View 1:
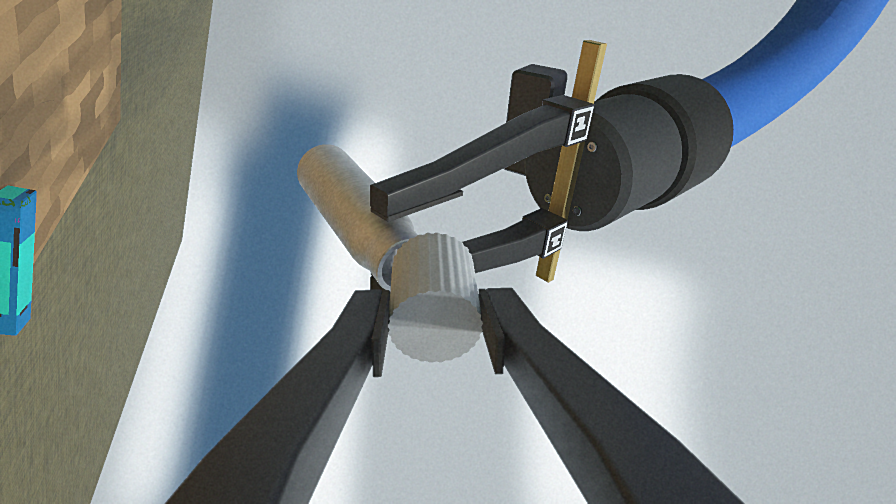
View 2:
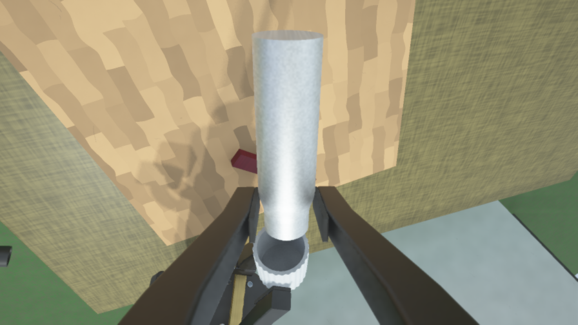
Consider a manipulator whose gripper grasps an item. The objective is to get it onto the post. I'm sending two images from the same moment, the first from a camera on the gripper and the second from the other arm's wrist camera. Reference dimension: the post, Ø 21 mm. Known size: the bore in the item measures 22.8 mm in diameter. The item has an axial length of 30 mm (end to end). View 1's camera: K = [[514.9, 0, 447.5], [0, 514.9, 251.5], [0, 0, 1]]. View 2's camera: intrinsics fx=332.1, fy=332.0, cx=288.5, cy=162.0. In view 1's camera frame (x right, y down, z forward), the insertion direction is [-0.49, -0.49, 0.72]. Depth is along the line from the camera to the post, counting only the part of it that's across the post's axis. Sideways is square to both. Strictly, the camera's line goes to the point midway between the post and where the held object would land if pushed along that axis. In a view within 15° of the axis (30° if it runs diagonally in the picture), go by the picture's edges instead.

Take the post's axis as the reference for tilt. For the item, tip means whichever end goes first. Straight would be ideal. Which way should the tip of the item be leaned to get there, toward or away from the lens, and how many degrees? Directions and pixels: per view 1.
Toward the lens, 15°
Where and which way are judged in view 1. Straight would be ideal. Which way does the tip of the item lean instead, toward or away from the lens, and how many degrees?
Away from the lens, 15°
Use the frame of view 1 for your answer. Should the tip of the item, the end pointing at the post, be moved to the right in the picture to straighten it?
No
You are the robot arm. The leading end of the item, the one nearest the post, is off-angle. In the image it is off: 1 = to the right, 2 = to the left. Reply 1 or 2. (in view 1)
1
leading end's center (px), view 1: (432, 267)
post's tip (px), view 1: (405, 266)
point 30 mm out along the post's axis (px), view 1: (448, 318)
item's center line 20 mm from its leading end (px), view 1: (434, 305)
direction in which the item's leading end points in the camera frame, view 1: [-0.05, -0.55, 0.84]
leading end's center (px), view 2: (280, 247)
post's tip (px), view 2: (286, 225)
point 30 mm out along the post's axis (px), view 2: (286, 271)
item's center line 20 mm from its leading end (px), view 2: (281, 260)
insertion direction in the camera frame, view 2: [0.01, -0.88, -0.48]
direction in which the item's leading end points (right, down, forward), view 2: [0.00, -0.57, -0.82]
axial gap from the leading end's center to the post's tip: 7.3 mm
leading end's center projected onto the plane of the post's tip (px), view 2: (280, 235)
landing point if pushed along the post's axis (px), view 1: (422, 256)
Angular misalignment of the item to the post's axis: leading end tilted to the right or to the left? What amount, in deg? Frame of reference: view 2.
left, 1°
